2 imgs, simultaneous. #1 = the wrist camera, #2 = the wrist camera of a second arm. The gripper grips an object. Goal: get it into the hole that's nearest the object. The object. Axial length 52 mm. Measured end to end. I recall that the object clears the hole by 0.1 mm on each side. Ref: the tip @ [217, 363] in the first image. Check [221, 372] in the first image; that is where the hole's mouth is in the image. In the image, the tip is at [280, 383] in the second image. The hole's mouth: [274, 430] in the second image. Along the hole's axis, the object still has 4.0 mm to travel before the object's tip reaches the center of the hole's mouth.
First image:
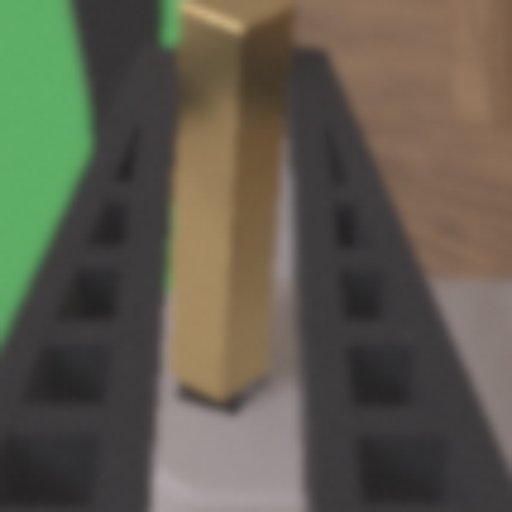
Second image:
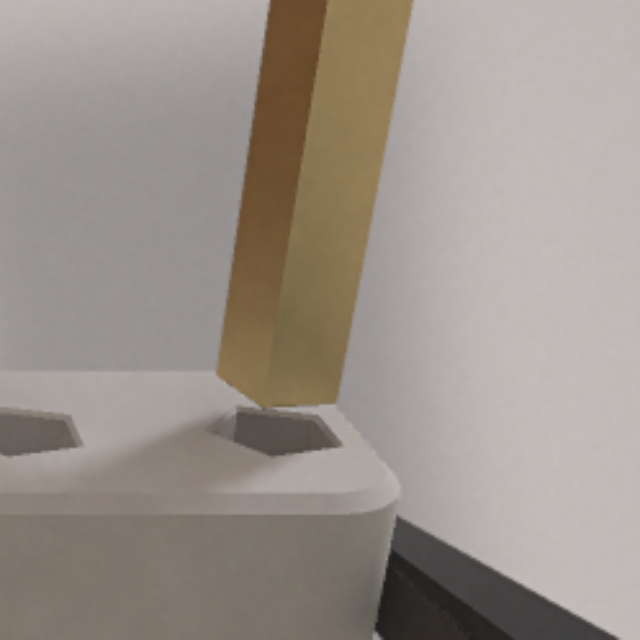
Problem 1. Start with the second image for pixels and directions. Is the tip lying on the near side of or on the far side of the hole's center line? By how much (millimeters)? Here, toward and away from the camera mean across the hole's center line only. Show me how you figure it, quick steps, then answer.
The second image: tip at [280, 383], hole at [274, 430]
The first image: tip at [217, 363], hole at [221, 372]
Let g be the gap along the axis, d the offset away from the second image's camera, and s the offset to the right in the second image
s ≈ -0.1 mm
In the second image it looks 4.3 mm out along the axis: 0.93 g + 0.37 d = 4.3
In the first image it looks 1.0 mm out along the axis: 0.57 g - 0.78 d + 0.27 s = 1.0
Solving: g = 4.0 mm, d = 1.6 mm
So: 1.6 mm to the far side
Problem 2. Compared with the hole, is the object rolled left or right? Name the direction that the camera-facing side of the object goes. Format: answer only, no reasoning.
Left
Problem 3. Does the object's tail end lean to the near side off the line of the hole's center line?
Yes
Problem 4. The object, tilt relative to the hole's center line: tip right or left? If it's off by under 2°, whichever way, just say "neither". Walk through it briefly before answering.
Tip at [280, 383]
30 mm back along its center line: [336, 54]
If it were straight, that would be at [331, 44]
The difference has a component of 6.3 px right
At about 12.88 px/mm, that's 6.3 / 12.88 = 0.5 mm
Its tail end leans asin(0.5 / 30) = 1° that way, so its tip points left
So: neither
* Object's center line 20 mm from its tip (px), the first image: [224, 236]
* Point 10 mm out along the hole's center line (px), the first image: [222, 321]
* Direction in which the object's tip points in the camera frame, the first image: [-0.07, 0.77, 0.63]
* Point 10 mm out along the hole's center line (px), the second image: [289, 325]
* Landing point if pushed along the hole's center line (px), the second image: [274, 424]
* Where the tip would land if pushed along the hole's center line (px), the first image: [217, 383]
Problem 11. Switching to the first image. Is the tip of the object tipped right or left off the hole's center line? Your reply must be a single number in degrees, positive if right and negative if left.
-1
